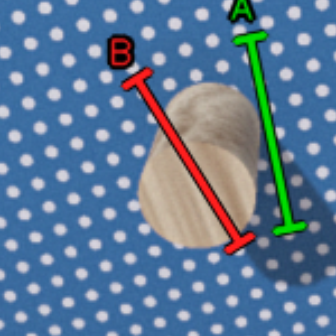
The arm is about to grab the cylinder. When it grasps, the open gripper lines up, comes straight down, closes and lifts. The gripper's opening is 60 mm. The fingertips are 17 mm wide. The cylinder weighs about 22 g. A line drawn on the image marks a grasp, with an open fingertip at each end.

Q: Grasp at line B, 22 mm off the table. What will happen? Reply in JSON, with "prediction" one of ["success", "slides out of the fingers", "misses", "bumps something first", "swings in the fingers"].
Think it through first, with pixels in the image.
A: Open fingertips: (137, 78) and (239, 243)
Way in: clear.
The fingers overlap it by 24 mm from their tips.
Width at the pads: 30 mm
Once gripped, the pads press on it head-on.
Weight: about 22 g
Center of mass: (204, 159), 5 mm horizontally from the middle of where it's gripped
The pads can hold that.
Answer: {"prediction": "success"}
